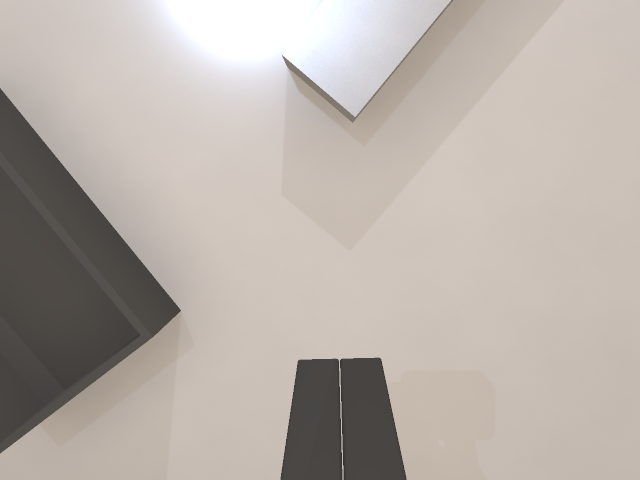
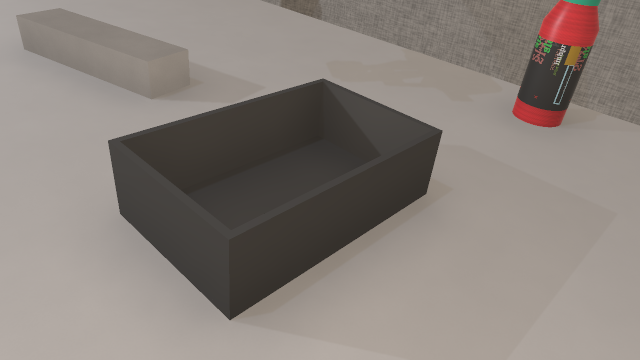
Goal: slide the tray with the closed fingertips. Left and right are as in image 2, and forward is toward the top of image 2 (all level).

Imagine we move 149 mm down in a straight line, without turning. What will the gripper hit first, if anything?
Nothing
